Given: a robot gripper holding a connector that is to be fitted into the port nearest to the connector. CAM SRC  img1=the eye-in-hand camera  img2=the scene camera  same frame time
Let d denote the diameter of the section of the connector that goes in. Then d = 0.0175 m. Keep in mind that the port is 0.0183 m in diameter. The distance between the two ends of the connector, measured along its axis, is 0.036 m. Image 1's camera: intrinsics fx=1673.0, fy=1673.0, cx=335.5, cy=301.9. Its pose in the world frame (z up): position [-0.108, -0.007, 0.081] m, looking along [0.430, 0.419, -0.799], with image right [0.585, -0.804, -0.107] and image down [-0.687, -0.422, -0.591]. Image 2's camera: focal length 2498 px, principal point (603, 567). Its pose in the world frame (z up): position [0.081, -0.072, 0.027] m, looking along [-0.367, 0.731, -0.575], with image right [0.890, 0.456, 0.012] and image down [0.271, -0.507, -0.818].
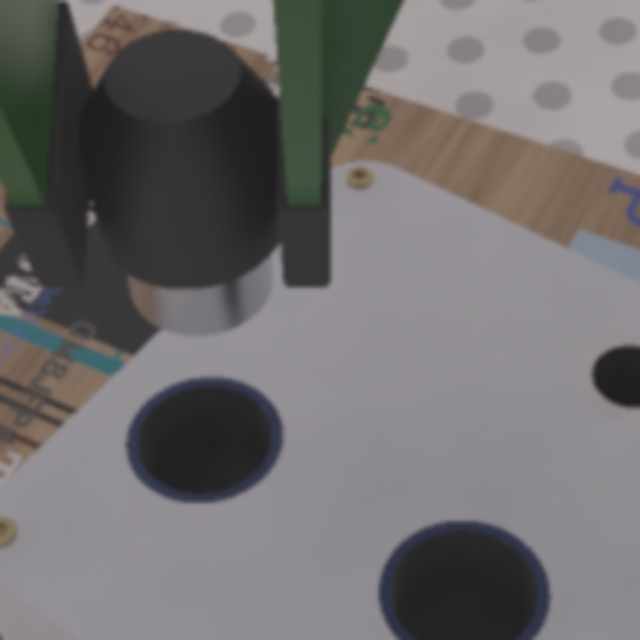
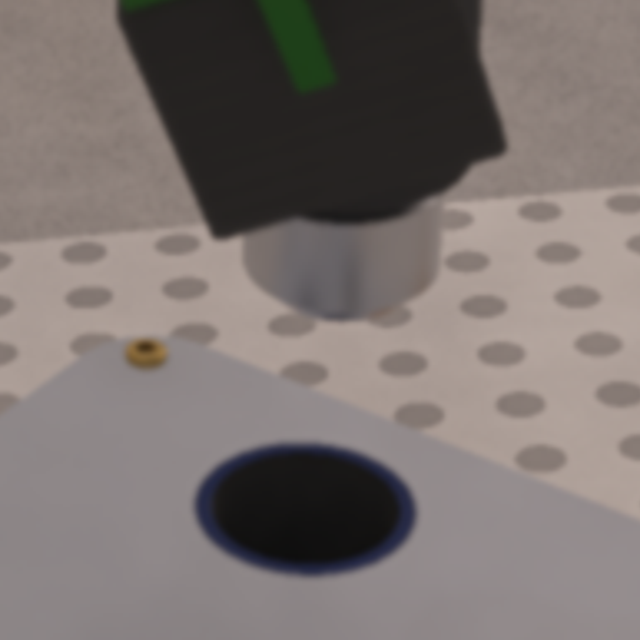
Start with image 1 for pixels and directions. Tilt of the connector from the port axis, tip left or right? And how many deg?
Left, 0.1°
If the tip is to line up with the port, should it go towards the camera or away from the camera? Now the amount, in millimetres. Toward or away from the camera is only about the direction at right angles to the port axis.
Towards, 1 mm
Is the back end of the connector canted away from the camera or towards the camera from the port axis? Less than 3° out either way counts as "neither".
neither
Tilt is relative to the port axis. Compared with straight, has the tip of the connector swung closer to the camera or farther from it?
farther
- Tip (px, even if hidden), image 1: (204, 294)
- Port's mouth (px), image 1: (204, 438)
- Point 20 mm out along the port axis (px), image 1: (189, 341)
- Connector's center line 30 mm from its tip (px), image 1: (178, 117)
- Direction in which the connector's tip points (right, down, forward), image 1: [0.03, 0.64, 0.77]
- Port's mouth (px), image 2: (306, 507)
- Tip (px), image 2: (341, 284)
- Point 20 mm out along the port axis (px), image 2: (314, 332)
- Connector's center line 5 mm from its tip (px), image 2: (342, 236)
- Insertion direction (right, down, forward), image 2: [-0.11, 0.78, 0.61]
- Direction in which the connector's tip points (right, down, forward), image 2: [-0.08, 0.78, 0.62]
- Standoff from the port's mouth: 27 mm
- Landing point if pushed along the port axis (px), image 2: (328, 522)
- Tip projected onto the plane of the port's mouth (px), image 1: (223, 426)
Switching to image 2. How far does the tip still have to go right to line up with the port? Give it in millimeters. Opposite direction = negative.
-2
